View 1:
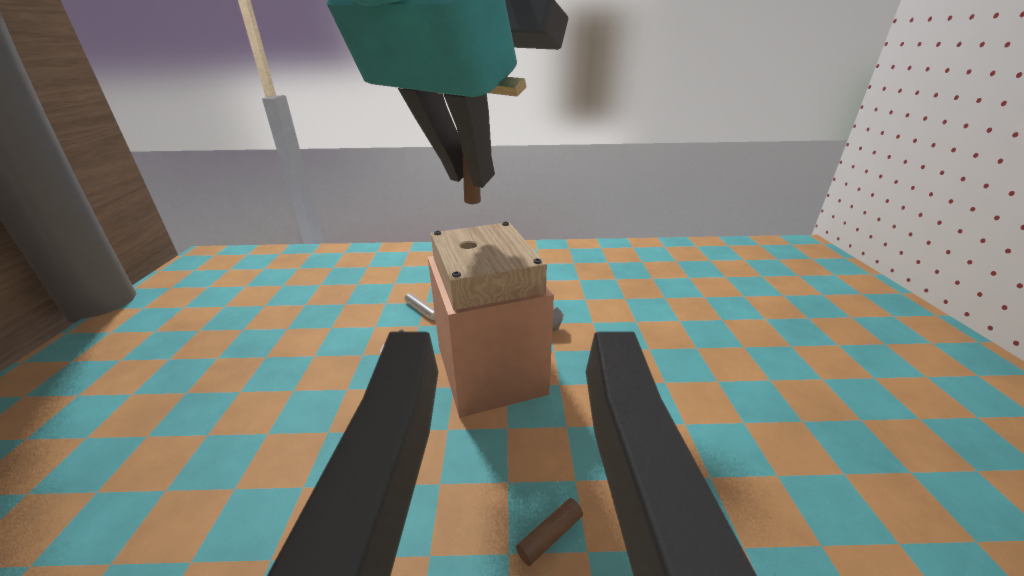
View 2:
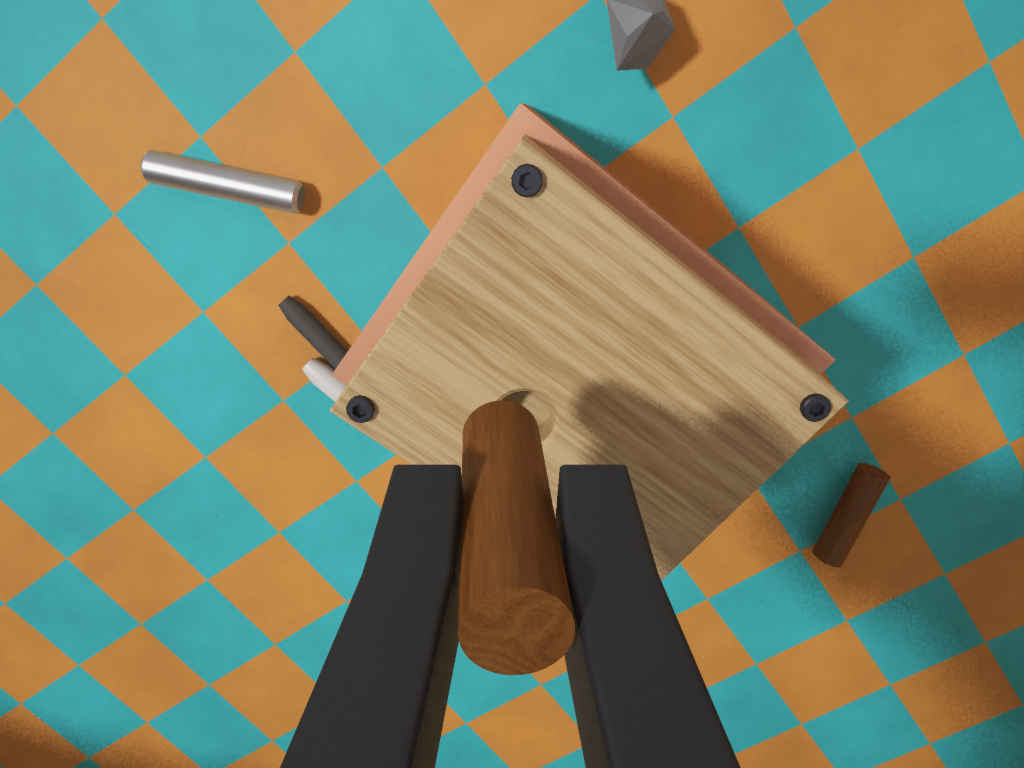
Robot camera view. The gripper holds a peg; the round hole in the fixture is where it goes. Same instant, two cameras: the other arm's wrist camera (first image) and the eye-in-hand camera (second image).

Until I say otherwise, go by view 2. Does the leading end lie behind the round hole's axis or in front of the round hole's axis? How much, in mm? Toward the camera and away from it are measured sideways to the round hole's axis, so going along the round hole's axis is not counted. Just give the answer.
12.4 mm in front
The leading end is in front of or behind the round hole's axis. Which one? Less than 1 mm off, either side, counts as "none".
in front
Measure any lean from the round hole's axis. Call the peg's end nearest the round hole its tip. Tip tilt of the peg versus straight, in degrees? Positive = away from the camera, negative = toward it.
-3°
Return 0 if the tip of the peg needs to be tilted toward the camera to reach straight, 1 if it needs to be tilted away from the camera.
1
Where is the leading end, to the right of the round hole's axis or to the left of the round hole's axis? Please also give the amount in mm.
4.4 mm left
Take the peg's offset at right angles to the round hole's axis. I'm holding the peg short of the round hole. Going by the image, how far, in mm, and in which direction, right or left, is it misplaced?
4.4 mm, left
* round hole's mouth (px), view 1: (468, 244)
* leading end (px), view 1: (472, 200)
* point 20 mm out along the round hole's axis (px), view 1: (466, 221)
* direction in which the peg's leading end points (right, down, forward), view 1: [-0.03, 0.81, 0.59]
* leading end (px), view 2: (500, 434)
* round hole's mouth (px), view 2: (524, 421)
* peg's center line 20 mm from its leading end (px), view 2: (506, 499)
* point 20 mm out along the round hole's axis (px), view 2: (522, 462)
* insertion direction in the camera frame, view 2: [0.04, -0.38, 0.92]
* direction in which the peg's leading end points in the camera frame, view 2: [-0.05, -0.43, 0.90]
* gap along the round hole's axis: 33.3 mm
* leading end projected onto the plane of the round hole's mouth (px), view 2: (508, 368)
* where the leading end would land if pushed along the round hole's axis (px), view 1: (474, 238)
